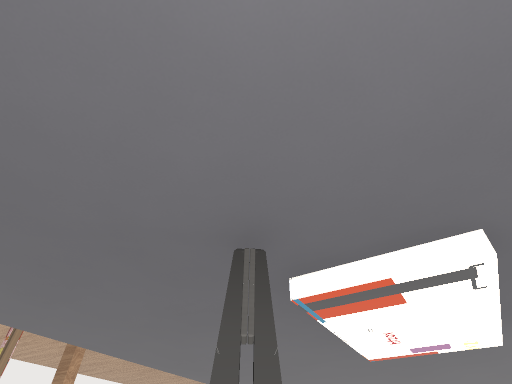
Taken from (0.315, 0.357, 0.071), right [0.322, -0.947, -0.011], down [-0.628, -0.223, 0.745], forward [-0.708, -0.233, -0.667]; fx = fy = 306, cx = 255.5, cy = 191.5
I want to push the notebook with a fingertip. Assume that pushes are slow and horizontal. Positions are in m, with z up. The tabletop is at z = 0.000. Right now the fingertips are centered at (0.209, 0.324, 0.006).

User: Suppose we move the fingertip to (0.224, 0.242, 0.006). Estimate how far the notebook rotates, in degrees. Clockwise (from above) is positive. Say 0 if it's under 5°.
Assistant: 18

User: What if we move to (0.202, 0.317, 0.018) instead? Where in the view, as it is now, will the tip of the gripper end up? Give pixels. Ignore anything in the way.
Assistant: (261, 292)

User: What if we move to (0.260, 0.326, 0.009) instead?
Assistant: (299, 175)

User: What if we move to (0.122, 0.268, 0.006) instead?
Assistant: (290, 332)

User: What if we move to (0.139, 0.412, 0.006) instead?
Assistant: (42, 290)

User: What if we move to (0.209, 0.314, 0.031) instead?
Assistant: (273, 320)
